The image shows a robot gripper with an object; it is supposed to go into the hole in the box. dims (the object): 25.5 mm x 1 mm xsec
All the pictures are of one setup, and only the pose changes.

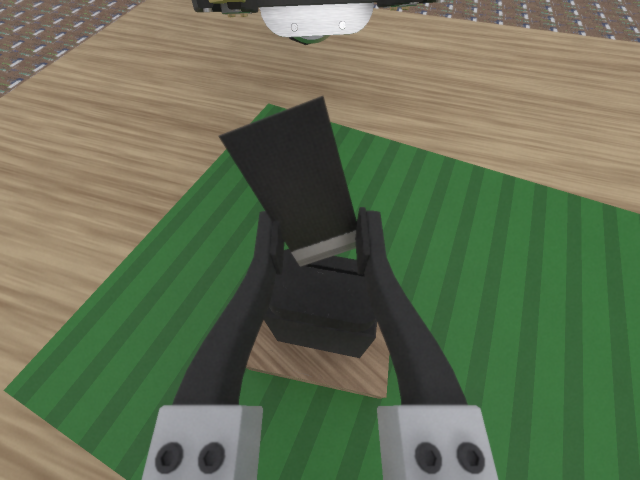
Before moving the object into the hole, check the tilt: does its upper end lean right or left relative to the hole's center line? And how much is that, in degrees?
left, 16°
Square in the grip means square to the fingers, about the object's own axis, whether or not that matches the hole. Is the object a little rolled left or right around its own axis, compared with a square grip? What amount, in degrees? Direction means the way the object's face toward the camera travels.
right, 11°
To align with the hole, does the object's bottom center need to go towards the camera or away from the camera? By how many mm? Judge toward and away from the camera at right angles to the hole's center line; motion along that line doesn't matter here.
0 mm
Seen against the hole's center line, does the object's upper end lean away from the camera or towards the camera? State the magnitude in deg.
away, 5°
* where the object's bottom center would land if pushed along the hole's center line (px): (330, 270)

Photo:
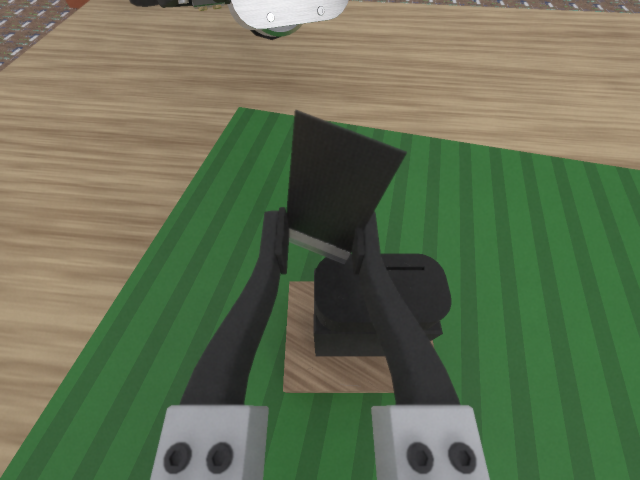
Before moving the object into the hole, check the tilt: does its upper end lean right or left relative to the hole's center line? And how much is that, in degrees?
right, 9°
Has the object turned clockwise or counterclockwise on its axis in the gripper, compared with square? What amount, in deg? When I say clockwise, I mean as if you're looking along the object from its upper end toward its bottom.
clockwise, 20°
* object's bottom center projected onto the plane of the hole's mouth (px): (314, 253)

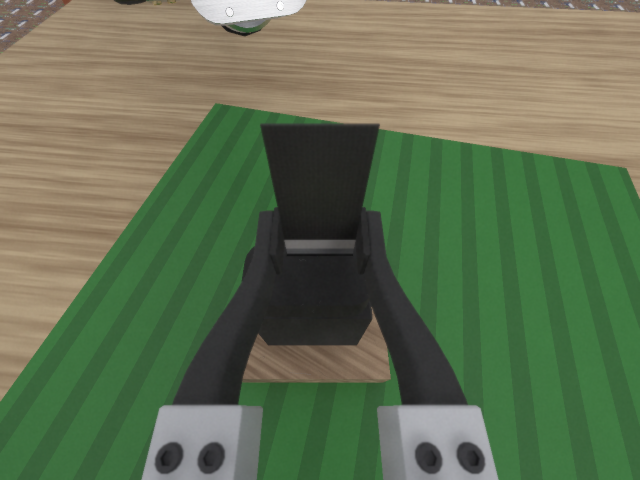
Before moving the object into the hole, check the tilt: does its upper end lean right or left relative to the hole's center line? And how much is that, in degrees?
0°
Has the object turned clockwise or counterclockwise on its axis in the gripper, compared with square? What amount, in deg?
0°
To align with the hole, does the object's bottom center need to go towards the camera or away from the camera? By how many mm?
0 mm
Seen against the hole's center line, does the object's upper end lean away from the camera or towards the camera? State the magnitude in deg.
0°
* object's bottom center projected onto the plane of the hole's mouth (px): (320, 254)

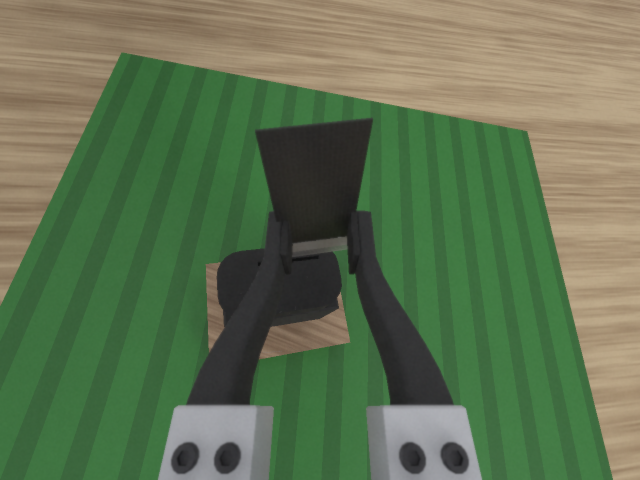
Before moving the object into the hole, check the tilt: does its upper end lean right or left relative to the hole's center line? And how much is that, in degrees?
left, 12°
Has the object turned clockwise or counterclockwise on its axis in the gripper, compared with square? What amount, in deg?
counterclockwise, 9°
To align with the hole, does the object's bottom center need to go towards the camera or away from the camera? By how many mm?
towards, 4 mm
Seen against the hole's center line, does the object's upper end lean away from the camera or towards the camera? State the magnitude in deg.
away, 7°
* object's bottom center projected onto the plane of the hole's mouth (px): (313, 260)

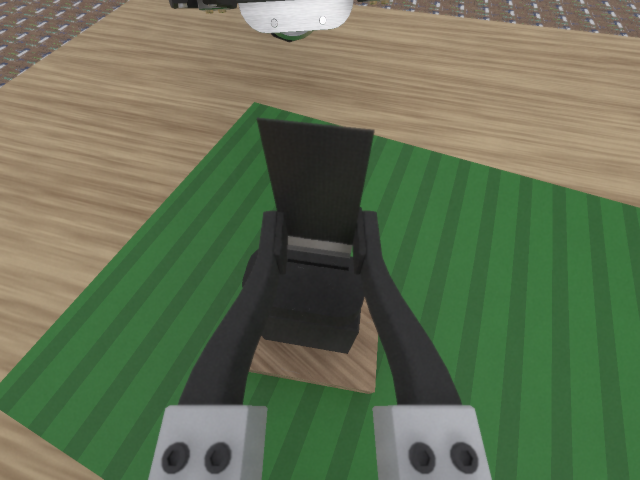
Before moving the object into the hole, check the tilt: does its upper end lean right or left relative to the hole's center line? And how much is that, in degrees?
0°
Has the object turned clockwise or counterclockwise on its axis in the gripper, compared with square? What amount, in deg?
clockwise, 9°
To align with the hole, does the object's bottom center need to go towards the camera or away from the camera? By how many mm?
0 mm
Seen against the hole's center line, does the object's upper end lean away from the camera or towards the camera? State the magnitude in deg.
0°
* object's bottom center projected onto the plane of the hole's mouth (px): (317, 264)
